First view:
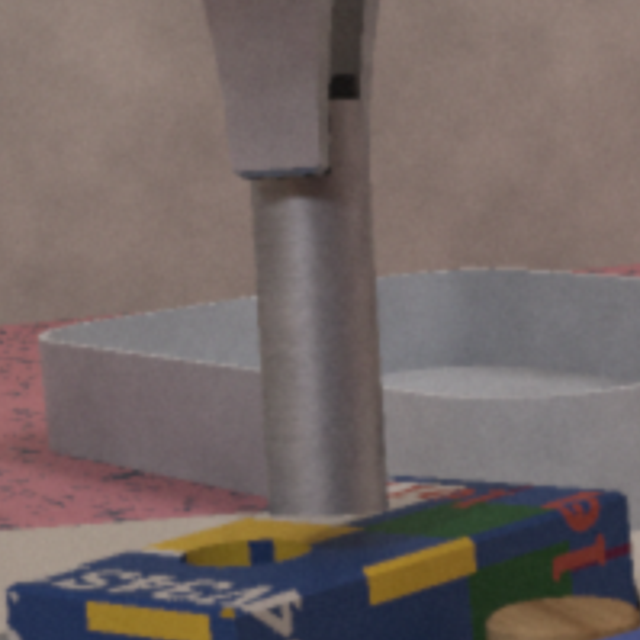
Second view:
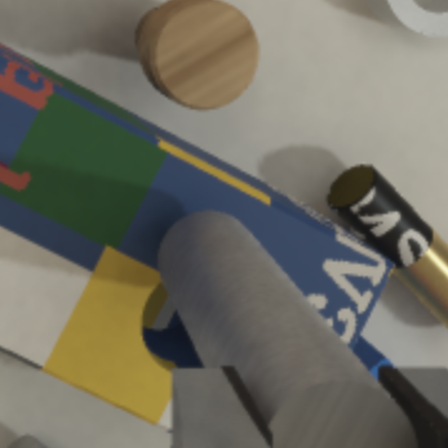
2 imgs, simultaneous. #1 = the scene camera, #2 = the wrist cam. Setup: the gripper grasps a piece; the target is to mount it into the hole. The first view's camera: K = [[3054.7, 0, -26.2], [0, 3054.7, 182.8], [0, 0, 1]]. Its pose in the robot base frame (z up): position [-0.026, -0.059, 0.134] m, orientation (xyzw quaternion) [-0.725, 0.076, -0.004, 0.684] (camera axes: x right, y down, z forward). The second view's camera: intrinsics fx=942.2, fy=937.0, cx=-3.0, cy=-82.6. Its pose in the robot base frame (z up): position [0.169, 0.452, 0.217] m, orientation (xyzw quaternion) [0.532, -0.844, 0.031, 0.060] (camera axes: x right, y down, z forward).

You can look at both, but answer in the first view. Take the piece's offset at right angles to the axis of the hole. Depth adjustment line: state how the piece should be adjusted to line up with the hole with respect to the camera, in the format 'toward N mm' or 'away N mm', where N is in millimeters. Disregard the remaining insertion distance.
away 4.1 mm
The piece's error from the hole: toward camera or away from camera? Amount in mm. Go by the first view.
Toward camera, 4.1 mm.
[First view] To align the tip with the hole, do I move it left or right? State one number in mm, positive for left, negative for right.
14.1
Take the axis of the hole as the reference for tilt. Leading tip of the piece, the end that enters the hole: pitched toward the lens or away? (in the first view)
Toward the lens
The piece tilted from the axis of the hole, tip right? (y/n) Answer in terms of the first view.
no
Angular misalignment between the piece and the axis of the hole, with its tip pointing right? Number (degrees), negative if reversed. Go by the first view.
-2.2
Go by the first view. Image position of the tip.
[328, 511]
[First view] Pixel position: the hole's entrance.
[245, 552]
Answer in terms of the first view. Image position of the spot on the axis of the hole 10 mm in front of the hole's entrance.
[239, 492]
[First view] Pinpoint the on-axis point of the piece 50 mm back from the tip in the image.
[311, 204]
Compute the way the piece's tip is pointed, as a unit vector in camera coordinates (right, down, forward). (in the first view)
[0.05, 1.00, -0.04]
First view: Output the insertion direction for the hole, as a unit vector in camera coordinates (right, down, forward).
[0.10, 0.99, 0.06]
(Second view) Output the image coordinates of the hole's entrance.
[193, 322]
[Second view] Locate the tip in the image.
[208, 260]
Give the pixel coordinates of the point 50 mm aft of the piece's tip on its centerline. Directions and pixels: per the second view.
[295, 391]
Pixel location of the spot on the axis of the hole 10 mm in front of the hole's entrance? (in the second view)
[212, 345]
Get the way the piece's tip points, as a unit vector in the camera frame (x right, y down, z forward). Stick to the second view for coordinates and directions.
[-0.02, 0.00, 1.00]
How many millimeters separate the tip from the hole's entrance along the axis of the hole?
6.4 mm
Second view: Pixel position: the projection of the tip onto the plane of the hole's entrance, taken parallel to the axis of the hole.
[196, 248]
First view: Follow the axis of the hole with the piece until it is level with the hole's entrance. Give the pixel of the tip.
[331, 550]
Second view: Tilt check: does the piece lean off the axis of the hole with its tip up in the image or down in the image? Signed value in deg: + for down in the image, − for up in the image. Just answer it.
0.6
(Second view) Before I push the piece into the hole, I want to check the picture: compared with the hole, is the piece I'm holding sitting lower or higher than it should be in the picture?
higher
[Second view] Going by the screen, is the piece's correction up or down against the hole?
The correction is down on the screen.
